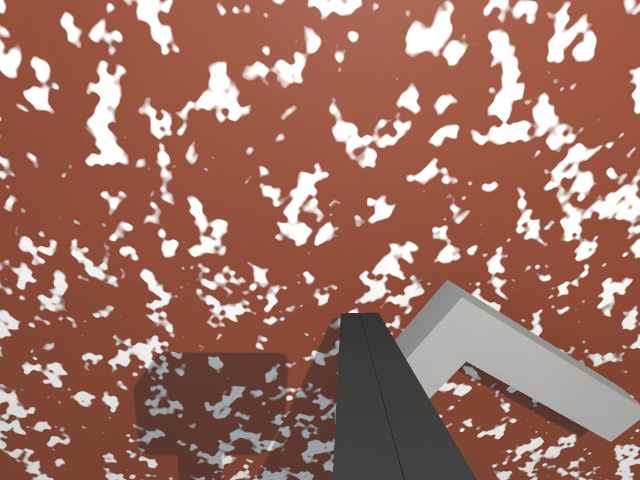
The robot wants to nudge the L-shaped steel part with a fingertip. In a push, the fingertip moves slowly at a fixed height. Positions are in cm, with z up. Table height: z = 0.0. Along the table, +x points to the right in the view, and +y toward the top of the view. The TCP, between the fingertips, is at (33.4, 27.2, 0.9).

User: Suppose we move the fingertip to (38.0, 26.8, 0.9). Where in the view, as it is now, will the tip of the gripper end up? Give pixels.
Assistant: (470, 327)

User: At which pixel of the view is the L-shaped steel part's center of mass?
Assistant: (483, 373)

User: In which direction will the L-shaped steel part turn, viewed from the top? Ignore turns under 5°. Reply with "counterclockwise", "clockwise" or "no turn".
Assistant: clockwise

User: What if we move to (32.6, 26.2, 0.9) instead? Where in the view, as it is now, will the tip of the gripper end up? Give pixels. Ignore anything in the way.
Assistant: (335, 343)

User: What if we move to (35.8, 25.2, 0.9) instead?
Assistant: (412, 361)
